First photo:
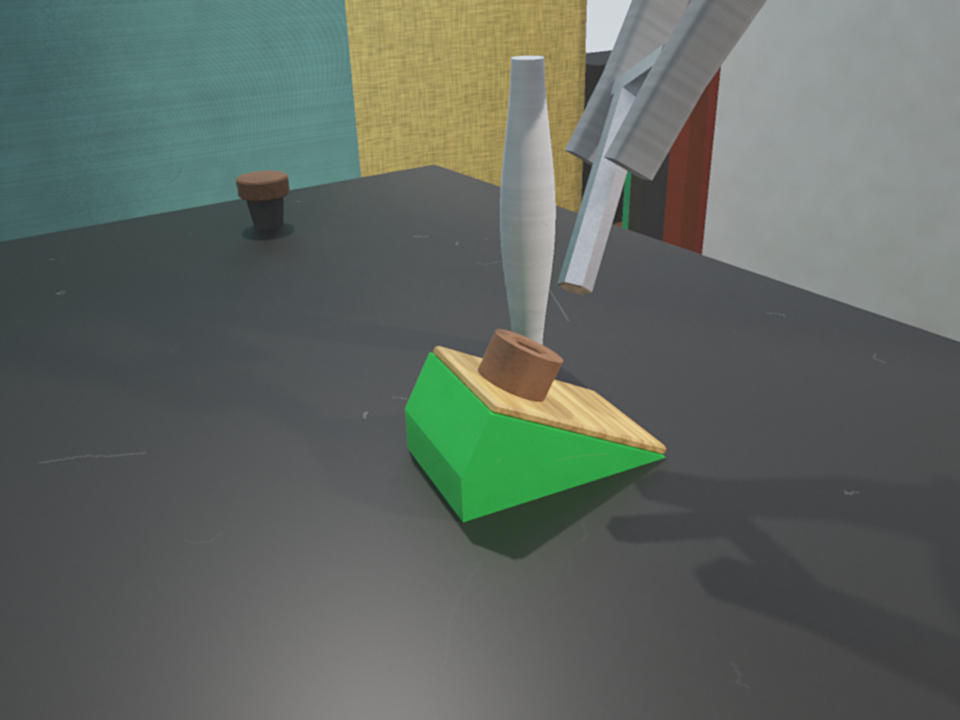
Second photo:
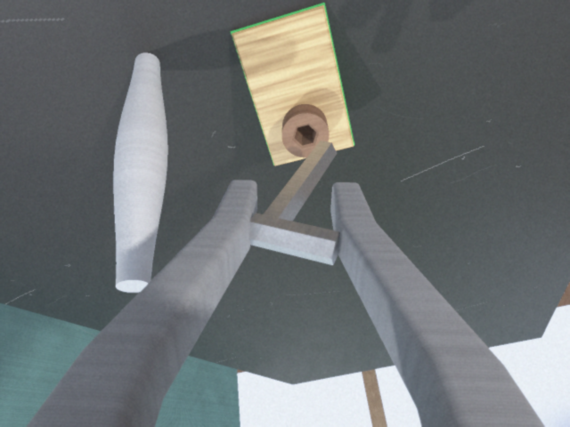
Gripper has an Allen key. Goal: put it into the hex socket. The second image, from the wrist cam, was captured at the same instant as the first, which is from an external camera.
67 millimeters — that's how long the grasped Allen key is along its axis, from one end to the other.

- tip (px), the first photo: [573, 289]
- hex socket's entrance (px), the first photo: [529, 345]
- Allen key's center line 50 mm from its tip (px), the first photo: [622, 125]
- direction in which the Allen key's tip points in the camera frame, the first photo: [-0.29, 0.95, -0.12]
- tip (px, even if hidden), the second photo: [325, 150]
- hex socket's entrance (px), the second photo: [305, 136]
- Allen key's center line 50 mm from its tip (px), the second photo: [281, 212]
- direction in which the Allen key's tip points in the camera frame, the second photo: [0.37, -0.51, 0.78]
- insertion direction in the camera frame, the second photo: [0.02, -0.53, 0.85]
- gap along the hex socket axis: 20.8 mm
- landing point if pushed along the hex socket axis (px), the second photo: [322, 131]
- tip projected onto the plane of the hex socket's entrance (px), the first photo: [542, 356]
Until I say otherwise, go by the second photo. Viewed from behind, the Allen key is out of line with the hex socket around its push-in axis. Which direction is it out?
Clockwise
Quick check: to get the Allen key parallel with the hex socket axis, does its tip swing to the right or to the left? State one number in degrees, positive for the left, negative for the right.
20
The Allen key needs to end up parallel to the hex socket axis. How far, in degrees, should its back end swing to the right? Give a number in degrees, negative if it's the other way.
20
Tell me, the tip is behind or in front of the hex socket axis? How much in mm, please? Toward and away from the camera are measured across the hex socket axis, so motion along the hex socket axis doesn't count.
in front, 1.0 mm
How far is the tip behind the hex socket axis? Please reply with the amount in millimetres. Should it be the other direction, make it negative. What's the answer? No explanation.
-1.0
